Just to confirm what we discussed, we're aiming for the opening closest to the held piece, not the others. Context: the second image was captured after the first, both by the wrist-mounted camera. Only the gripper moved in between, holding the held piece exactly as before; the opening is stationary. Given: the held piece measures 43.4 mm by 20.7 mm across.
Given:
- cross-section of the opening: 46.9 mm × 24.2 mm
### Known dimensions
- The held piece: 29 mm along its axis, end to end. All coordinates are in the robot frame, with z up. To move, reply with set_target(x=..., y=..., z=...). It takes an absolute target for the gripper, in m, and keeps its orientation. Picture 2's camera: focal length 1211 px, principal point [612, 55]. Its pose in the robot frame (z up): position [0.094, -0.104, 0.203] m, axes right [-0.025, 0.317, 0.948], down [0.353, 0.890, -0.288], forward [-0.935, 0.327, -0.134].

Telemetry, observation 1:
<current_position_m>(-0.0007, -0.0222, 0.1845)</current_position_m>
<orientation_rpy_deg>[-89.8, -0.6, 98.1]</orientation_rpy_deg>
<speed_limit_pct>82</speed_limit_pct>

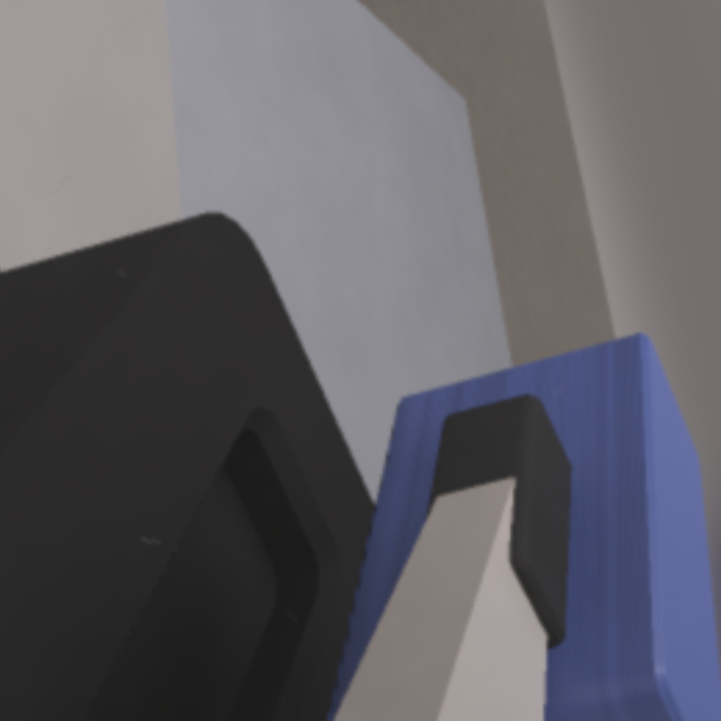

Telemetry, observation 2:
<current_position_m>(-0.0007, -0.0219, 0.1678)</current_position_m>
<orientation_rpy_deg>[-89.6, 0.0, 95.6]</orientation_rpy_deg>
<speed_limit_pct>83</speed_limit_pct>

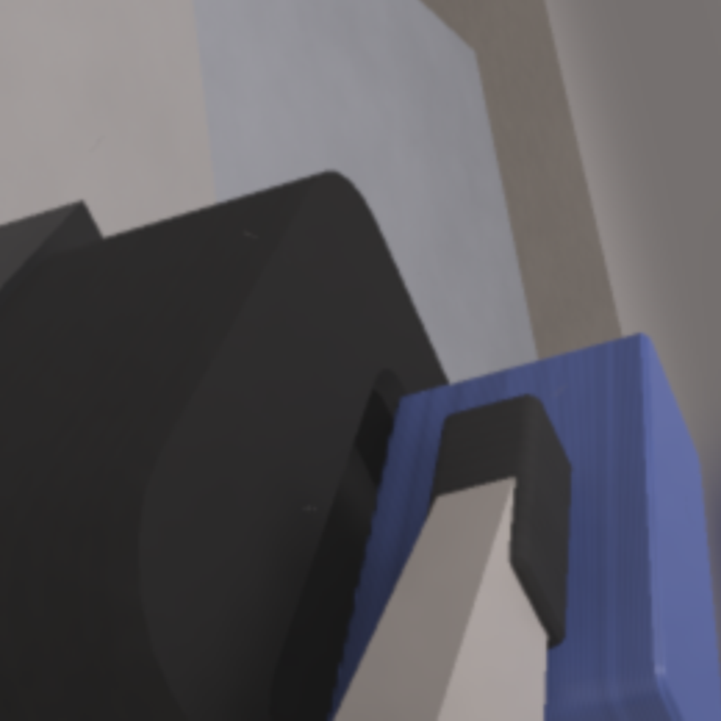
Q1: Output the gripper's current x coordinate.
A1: -0.0007 m

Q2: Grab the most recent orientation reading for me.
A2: [-89.6, 0.0, 95.6]

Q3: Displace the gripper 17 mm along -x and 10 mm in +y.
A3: set_target(x=-0.0177, y=-0.0119, z=0.1678)
